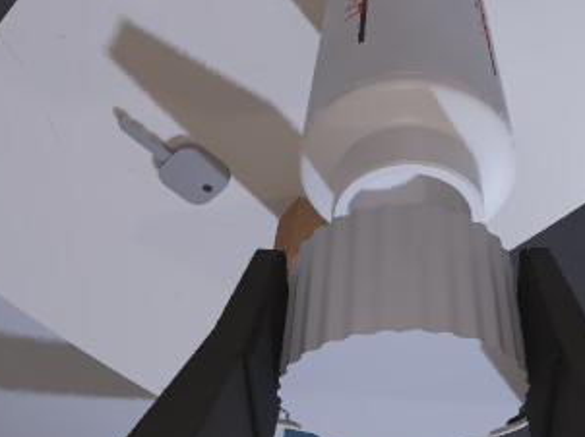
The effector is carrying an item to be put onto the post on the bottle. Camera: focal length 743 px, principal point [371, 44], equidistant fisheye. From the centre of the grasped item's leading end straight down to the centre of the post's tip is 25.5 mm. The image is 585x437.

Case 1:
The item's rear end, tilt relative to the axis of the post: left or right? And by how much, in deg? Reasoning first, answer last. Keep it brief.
Leading end at [401, 280]
20 mm back along its center line: [403, 369]
If it were straight, that would be at [401, 366]
The difference has a component of 1.6 px right
At about 5.99 px/mm, that's 1.6 / 5.99 = 0.3 mm
Its rear end leans asin(0.3 / 20) = 1° that way, so its leading end points left
Answer: 1 deg right

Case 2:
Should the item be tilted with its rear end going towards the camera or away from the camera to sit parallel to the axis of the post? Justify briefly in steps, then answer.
If it were straight, the item would be seen about 48° from end-on
It's seen about 51° from end-on
Its rear end leans 51 - 48 = 3° away from the camera, so its leading end points towards the camera
Answer: towards

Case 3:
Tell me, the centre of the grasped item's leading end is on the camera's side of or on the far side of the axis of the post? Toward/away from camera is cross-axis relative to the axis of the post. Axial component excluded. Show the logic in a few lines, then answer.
Leading end at [401, 280], post at [408, 221]
Gap along the axis ≈ 25.5 mm
Pushed straight on, it lands at [401, 191]
Its miss has a component of 30.7 px towards the camera
Scale that way ≈ 3.4 px/mm
Offset = 30.7 / 3.4 = 9.0 mm
Answer: camera's side

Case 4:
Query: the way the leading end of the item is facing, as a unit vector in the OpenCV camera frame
[0.02, -0.54, 0.84]

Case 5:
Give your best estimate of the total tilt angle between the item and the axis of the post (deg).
3
